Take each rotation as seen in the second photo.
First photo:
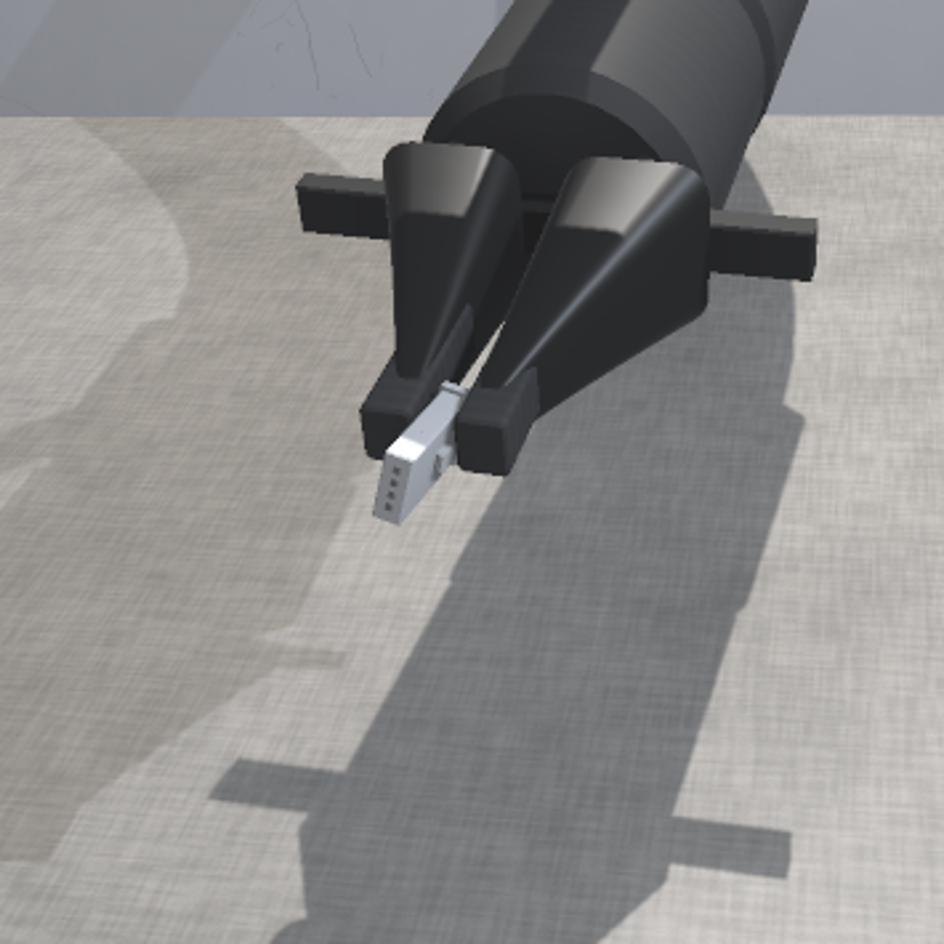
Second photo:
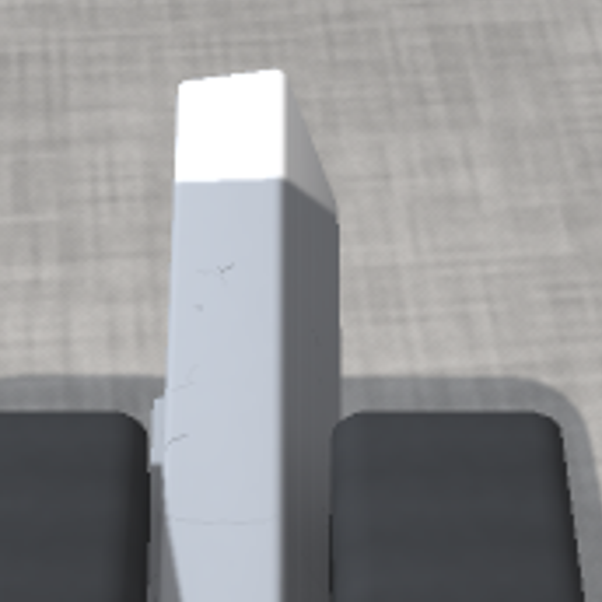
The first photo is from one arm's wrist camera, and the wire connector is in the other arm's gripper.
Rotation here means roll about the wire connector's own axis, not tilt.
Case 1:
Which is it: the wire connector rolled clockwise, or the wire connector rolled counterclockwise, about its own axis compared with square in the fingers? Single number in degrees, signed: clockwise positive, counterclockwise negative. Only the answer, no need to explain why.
-13
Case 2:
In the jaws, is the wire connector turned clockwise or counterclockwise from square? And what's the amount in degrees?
Counterclockwise, 13°
